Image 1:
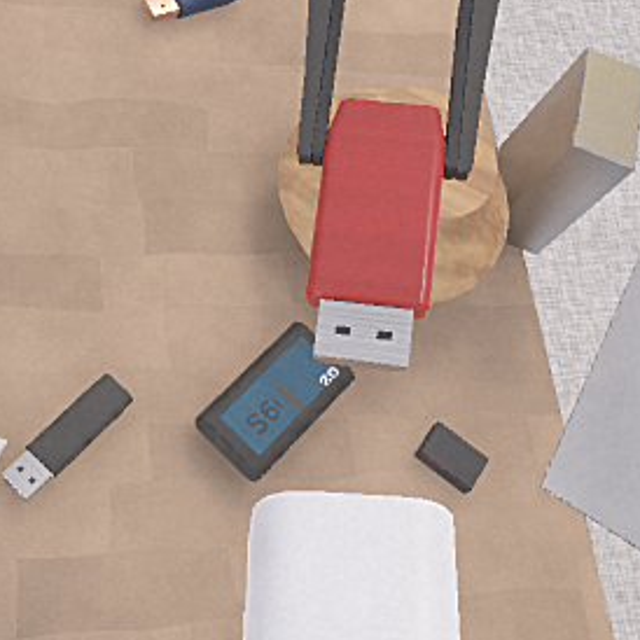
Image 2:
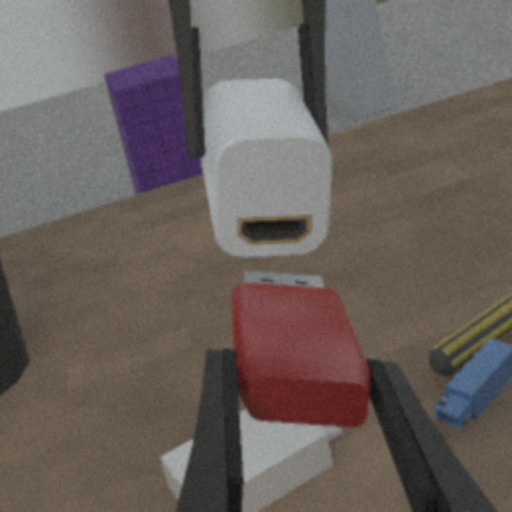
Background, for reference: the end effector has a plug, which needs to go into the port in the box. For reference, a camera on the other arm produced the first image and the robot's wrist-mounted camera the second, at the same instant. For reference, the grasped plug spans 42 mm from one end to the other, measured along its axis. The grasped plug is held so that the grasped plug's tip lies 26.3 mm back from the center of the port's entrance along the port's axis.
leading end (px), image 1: (359, 364)
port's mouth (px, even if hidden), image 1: (334, 542)
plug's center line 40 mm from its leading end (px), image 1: (387, 125)
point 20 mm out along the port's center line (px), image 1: (335, 411)
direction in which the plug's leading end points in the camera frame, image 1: [-0.15, 0.95, -0.27]
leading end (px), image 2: (281, 285)
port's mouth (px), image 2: (274, 230)
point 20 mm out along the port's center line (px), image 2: (291, 282)
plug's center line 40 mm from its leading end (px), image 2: (305, 393)
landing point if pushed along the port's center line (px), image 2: (260, 215)
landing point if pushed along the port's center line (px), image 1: (360, 536)

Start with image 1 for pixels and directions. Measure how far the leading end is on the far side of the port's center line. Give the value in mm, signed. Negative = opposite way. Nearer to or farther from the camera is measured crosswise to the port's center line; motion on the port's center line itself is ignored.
-3.3

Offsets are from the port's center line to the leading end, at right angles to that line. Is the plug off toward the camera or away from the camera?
toward the camera

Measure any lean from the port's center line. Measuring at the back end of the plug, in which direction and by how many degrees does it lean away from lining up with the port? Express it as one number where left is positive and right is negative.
-7°

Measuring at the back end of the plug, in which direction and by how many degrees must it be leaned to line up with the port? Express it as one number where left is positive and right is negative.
+7°

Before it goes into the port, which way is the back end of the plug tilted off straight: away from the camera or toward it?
The back end is tilted 12° toward the camera.

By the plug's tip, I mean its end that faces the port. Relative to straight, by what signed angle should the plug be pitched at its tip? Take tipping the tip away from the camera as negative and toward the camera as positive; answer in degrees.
+12°

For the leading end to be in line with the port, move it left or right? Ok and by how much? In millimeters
left, 3.6 mm

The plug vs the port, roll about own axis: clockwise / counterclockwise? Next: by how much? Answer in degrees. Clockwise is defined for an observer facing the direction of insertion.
clockwise, 4 degrees

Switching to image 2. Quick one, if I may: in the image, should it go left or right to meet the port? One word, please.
right

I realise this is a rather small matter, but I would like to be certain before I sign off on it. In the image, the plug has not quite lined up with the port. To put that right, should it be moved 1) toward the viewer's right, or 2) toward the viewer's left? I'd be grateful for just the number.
1
